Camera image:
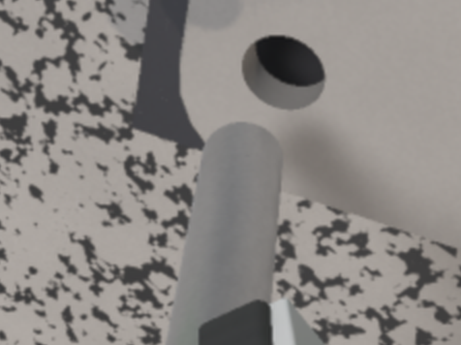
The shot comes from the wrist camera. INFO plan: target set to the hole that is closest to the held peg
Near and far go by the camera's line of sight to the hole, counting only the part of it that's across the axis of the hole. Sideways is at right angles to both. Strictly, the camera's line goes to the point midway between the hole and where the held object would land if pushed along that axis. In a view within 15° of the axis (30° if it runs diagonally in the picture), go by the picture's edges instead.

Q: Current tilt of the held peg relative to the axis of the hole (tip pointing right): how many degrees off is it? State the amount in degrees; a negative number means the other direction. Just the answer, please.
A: -9
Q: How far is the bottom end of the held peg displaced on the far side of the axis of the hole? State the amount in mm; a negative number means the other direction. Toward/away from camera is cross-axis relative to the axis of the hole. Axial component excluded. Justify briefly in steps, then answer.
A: Tip at [242, 158], hole at [283, 73]
Gap along the axis ≈ 19.0 mm
Pushed straight in, it lands at [284, 79]
Its miss has a component of 5.4 px away from the camera
Scale that way ≈ 6.08 px/mm
Offset = 5.4 / 6.08 = 0.9 mm
=> 0.9
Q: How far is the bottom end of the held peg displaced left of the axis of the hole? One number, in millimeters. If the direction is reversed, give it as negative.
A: -0.6
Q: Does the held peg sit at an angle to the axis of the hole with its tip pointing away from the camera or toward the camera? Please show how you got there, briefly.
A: Tip at [242, 158]
30 mm back along its center line: [224, 290]
If it were straight, that would be at [161, 312]
The difference has a component of 42.1 px toward the camera
At about 6.53 px/mm, that's 42.1 / 6.53 = 6.4 mm
Its back end leans asin(6.4 / 30) = 12° that way, so its tip points away from the camera
=> Away
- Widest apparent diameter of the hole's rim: 87 px
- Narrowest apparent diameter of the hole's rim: 71 px
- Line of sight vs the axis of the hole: 35°
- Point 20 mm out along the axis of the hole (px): [239, 155]
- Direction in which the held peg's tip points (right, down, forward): [0.09, -0.51, 0.85]
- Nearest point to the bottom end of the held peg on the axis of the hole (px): [241, 151]
